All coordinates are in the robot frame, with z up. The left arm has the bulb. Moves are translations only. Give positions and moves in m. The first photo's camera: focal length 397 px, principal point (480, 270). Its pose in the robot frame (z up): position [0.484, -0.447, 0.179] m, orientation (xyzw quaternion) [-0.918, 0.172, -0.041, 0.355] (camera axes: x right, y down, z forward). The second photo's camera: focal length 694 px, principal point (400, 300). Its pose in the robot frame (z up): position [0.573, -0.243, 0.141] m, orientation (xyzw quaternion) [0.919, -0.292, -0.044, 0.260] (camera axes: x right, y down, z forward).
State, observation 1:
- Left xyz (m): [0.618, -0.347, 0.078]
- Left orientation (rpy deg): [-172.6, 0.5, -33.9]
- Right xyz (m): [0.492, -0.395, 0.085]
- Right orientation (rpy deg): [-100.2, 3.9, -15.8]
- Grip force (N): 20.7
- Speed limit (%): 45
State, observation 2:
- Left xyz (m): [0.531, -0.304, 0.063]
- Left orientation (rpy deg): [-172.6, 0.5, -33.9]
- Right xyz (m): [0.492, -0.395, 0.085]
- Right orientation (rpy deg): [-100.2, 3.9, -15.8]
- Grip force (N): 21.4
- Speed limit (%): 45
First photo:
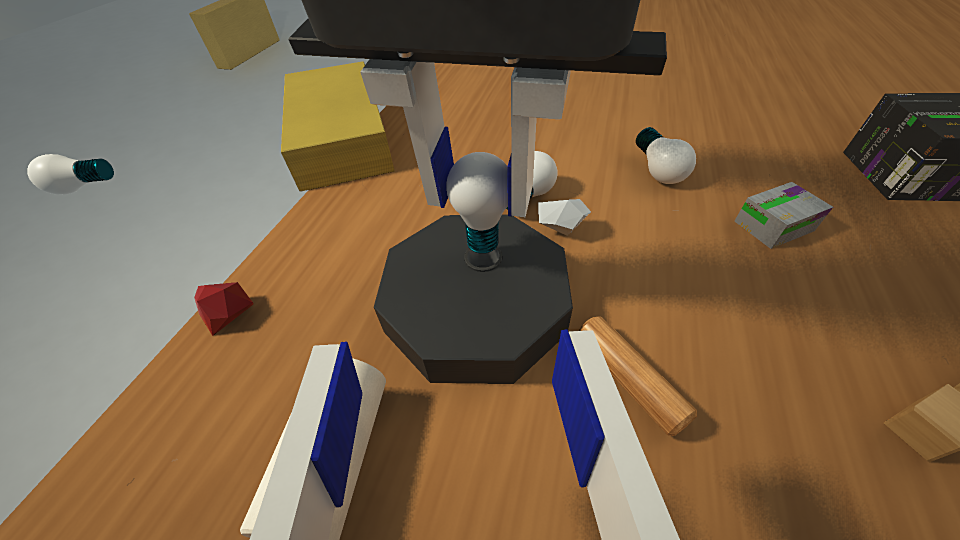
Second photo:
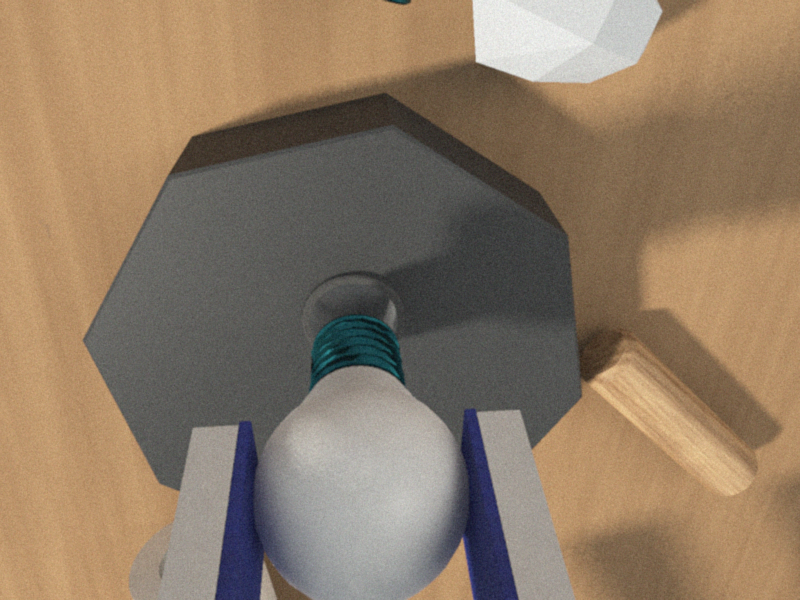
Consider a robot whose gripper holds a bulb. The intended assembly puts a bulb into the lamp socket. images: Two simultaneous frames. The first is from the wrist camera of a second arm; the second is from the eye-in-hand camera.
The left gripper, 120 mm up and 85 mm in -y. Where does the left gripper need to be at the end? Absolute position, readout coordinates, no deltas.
[0.531, -0.389, 0.183]
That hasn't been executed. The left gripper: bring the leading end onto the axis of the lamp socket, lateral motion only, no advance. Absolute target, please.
[0.531, -0.304, 0.063]
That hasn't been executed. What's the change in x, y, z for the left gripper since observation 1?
[-0.087, 0.043, -0.015]
